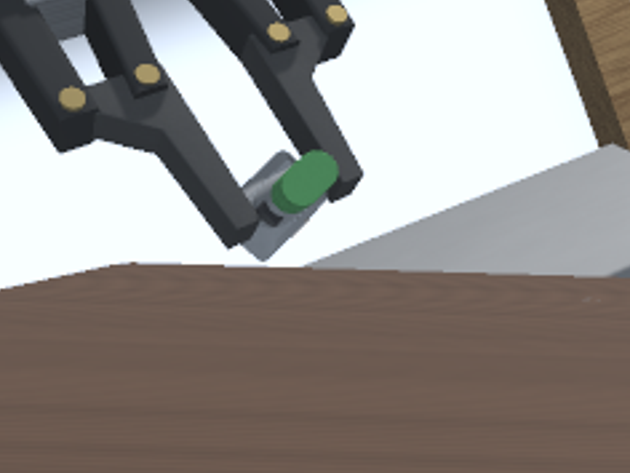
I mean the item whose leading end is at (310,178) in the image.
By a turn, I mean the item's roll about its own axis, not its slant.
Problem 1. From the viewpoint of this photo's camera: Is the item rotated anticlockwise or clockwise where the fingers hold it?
anticlockwise
